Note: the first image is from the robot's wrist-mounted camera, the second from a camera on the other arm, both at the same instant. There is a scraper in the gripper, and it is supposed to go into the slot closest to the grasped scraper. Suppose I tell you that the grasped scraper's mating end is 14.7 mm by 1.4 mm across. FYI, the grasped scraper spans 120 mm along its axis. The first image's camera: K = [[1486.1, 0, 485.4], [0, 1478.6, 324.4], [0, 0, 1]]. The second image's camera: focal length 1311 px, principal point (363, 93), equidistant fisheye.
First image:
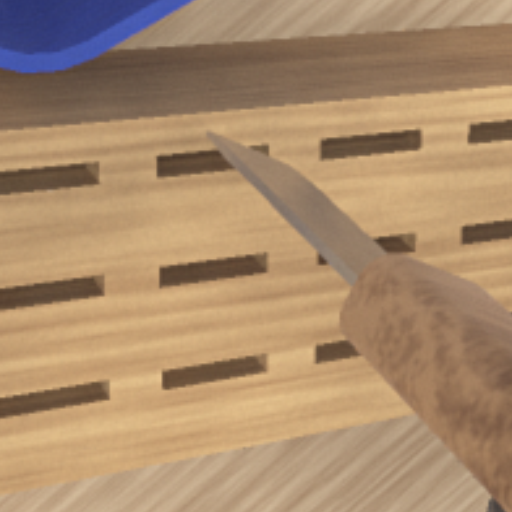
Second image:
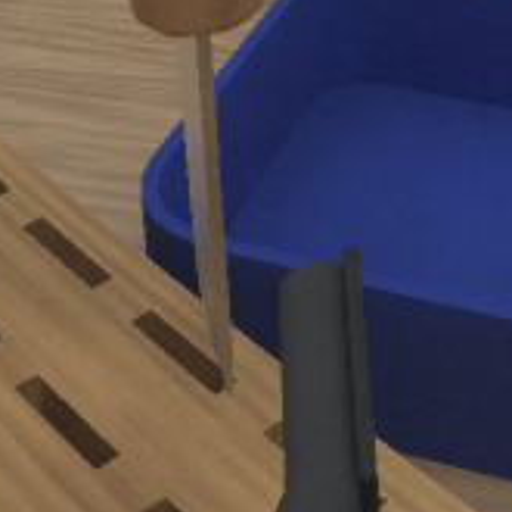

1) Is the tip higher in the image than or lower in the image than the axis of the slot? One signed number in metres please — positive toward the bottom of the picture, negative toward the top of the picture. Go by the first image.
-0.0016
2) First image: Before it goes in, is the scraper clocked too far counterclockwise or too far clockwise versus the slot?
clockwise
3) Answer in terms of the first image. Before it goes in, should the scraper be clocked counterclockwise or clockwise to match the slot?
counterclockwise
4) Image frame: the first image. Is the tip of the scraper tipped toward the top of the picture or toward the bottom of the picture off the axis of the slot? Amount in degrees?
Up, 3 degrees
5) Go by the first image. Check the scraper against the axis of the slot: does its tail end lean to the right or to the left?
Right
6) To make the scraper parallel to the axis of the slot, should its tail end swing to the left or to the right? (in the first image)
Left
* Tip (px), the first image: (248, 150)
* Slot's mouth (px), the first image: (213, 161)
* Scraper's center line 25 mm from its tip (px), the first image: (321, 221)
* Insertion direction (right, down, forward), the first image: [-0.47, -0.42, 0.78]
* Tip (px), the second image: (217, 350)
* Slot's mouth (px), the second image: (182, 351)
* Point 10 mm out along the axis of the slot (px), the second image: (176, 288)
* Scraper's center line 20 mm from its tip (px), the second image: (207, 224)
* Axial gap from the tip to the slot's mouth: 0.0022 m
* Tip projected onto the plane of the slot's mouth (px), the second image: (218, 362)
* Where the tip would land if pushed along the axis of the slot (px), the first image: (243, 145)
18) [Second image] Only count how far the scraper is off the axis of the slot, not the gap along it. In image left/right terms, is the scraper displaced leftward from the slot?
No
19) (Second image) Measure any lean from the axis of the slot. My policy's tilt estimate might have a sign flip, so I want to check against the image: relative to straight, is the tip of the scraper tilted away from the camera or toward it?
The tip is tilted away from the camera.
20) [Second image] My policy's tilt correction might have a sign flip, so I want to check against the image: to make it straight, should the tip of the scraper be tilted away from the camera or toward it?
The tip should be tilted toward the camera.
